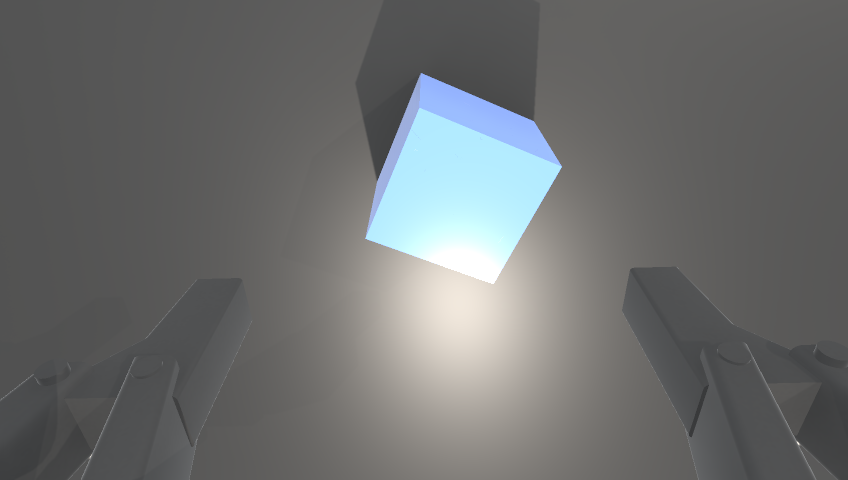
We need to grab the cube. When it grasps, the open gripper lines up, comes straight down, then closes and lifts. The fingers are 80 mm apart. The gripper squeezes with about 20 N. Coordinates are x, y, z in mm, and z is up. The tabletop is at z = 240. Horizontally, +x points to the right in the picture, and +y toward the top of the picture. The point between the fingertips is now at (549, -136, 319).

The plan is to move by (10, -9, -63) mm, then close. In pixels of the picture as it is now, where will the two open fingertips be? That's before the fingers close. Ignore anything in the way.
(338, 208) and (584, 201)

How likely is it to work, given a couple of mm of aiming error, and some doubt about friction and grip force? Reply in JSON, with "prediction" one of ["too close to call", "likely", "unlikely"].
{"prediction": "likely"}

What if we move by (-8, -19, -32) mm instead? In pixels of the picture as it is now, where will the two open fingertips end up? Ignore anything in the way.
(264, 287) and (545, 280)

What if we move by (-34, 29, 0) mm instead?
(39, 175) and (470, 162)

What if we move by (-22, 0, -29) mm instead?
(196, 234) and (502, 225)
